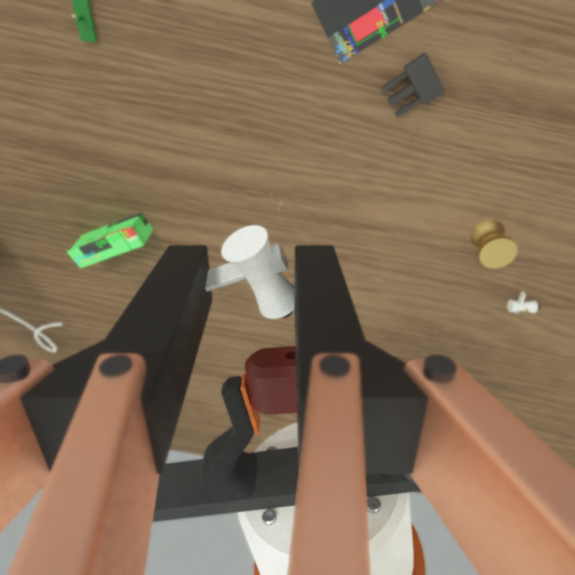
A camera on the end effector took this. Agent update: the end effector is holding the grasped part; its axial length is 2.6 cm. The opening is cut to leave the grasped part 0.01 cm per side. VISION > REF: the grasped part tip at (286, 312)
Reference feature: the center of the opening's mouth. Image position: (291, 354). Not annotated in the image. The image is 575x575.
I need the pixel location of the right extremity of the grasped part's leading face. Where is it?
(293, 310)
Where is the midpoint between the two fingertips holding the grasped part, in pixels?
(252, 274)
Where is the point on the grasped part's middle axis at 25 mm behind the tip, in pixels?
(246, 246)
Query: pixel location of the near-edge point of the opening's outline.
(292, 358)
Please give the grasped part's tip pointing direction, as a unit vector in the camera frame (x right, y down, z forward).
[0.36, 0.64, 0.68]
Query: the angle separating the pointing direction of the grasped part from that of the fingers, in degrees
74°
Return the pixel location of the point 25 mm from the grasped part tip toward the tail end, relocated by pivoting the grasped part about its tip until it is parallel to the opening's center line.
(277, 224)
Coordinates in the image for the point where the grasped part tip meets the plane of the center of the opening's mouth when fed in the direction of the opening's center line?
(291, 361)
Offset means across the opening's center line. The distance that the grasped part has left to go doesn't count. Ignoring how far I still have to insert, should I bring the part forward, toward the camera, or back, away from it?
I should bring it back.
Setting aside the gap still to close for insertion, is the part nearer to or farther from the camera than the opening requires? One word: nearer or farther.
nearer
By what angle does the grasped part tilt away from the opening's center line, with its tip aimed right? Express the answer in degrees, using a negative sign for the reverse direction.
17
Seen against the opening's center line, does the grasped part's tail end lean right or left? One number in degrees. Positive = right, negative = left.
-17
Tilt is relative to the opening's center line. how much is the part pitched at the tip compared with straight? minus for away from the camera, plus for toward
-16°
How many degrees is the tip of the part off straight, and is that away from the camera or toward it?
16°, away from the camera
